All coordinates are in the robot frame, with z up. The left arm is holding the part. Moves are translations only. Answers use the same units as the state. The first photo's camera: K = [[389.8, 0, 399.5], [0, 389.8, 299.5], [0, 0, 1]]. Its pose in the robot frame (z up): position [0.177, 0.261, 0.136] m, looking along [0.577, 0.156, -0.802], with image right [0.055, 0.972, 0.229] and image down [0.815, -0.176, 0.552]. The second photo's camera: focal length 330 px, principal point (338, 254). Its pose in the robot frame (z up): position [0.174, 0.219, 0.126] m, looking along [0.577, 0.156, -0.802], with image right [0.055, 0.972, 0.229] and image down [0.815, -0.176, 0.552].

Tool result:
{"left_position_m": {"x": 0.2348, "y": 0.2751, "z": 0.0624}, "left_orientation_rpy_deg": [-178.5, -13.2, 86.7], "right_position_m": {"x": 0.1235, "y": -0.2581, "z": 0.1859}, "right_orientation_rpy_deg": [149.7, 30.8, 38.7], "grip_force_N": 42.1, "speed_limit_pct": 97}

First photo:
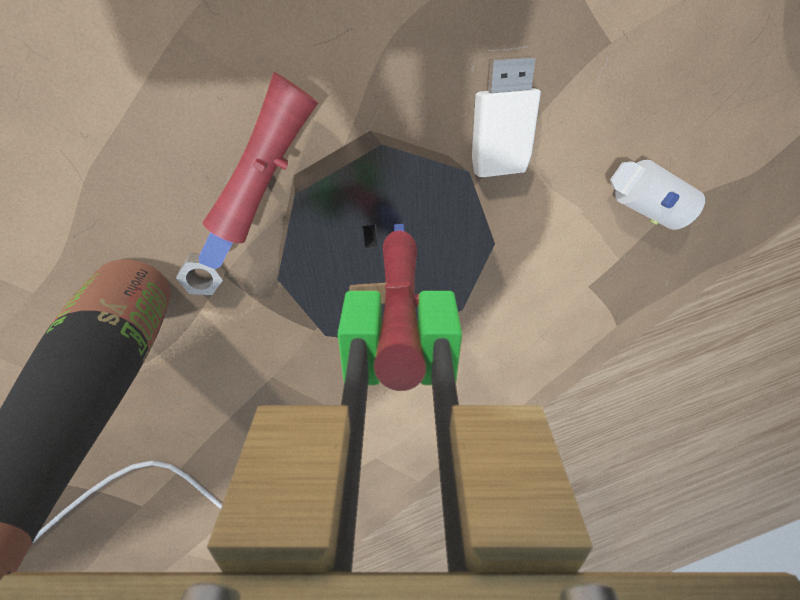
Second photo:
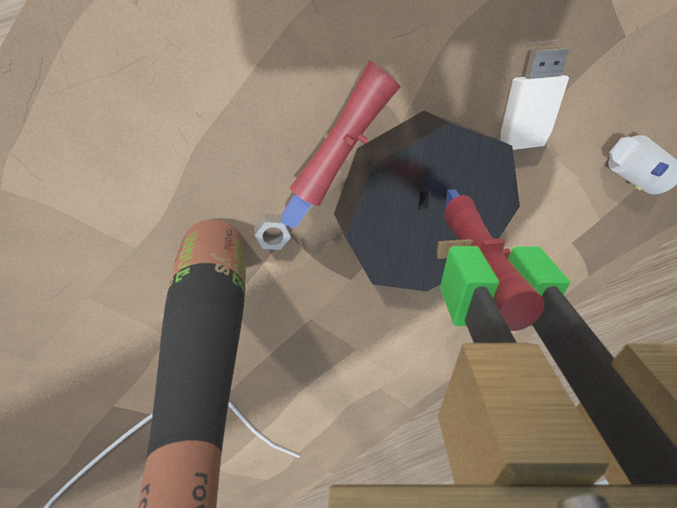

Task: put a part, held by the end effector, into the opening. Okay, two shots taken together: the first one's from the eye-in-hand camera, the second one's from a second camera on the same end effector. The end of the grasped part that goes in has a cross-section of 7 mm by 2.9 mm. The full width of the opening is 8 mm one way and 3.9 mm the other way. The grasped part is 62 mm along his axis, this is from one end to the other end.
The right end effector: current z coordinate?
0.1859 m
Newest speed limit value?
97%
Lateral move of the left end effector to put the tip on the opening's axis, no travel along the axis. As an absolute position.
{"x": 0.2358, "y": 0.2652, "z": 0.0624}
